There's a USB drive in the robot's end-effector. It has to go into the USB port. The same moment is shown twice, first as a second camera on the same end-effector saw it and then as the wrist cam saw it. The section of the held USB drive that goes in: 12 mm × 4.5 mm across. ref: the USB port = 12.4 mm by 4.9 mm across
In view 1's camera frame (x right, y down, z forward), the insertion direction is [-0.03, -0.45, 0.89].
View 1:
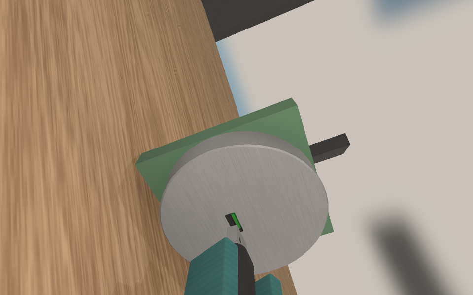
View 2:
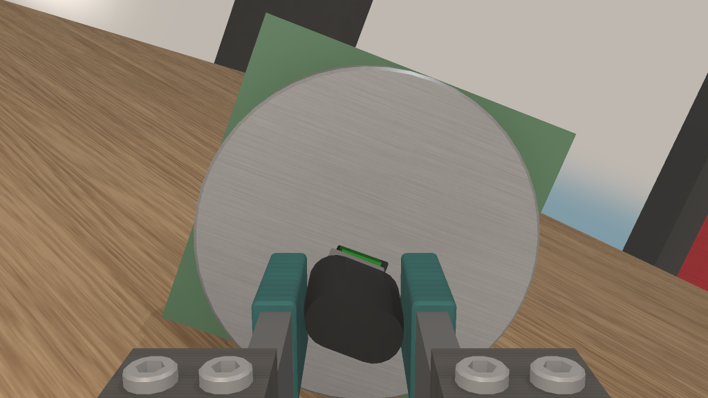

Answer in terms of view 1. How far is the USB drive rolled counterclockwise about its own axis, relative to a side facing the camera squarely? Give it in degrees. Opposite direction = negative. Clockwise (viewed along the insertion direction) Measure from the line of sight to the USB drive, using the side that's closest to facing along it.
19.8
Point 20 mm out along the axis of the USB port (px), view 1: (235,258)
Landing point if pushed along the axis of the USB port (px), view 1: (236,218)
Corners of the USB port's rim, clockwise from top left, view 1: (224,215), (234,212), (243,230), (234,233)
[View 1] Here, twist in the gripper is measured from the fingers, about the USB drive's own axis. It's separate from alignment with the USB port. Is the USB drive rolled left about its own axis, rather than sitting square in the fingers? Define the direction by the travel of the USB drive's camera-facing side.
No
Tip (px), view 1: (236,235)
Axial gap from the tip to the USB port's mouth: 10.8 mm
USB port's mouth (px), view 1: (234,223)
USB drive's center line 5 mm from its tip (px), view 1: (236,244)
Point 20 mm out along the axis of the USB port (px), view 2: (364,294)
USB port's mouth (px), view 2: (359,263)
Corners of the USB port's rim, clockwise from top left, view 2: (338,244), (389,262), (381,281), (330,264)
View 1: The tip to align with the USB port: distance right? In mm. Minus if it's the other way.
-1.0
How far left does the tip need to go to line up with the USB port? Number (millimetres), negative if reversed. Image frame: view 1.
1.0
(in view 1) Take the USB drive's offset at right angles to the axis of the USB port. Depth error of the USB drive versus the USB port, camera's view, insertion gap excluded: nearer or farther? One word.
nearer
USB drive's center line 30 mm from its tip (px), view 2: (354,324)
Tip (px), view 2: (354,266)
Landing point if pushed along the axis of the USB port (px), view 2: (352,251)
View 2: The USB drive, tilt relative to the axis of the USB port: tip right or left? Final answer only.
Right
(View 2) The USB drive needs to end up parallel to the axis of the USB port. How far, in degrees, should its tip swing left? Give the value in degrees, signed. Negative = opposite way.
2.2
